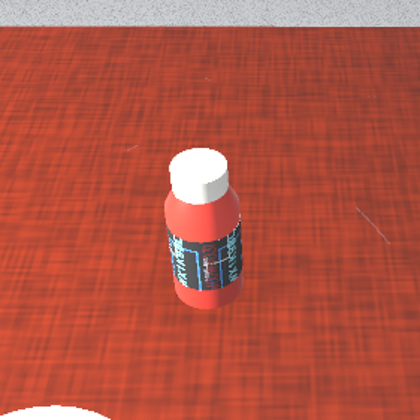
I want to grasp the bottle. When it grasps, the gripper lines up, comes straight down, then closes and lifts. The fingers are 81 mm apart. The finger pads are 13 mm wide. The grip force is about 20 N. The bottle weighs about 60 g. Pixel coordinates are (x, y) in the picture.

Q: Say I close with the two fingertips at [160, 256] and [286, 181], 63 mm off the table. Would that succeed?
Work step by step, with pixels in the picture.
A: Way in: clear.
The fingers overlap it by 21 mm from their tips.
They meet a corner or a slope.
That's too steep for friction to hold.
Answer: No.
